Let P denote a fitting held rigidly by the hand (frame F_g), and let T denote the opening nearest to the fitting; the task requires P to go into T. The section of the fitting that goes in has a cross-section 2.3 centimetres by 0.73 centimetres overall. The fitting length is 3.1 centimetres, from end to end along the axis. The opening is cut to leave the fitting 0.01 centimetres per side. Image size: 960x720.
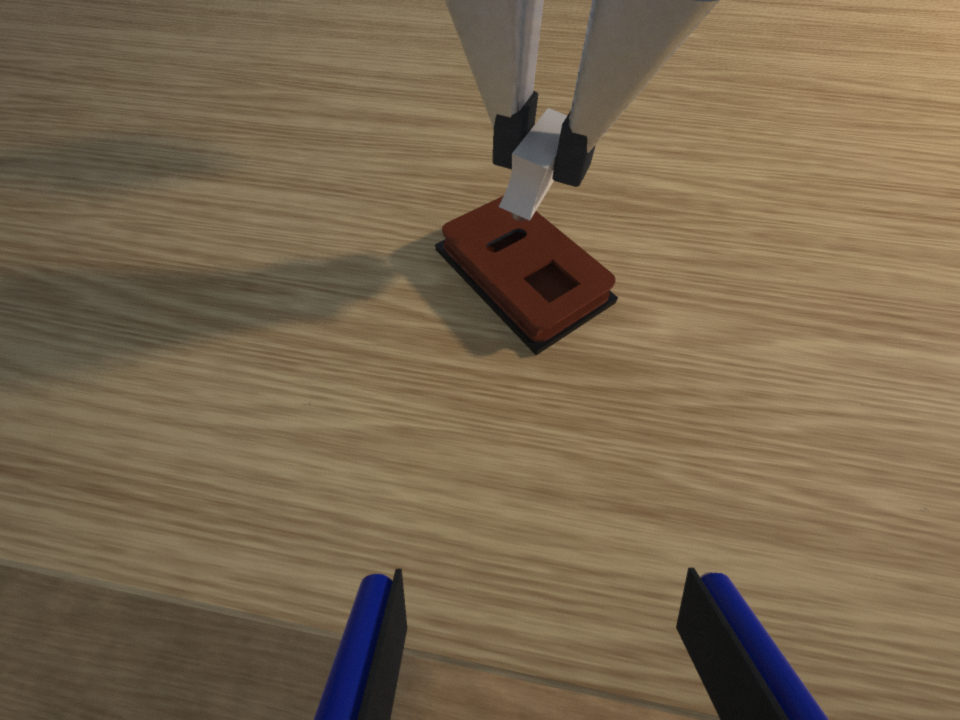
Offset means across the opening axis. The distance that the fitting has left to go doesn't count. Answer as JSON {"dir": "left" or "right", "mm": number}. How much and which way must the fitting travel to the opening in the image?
{"dir": "left", "mm": 7}
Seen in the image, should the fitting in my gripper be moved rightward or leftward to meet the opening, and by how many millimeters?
Leftward, 7 mm
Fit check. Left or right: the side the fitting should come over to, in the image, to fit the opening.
Left
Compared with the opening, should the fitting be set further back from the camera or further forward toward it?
Further back
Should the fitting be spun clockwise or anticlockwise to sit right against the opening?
clockwise
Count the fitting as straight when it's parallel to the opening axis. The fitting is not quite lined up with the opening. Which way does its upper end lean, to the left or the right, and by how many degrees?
To the right, 9°
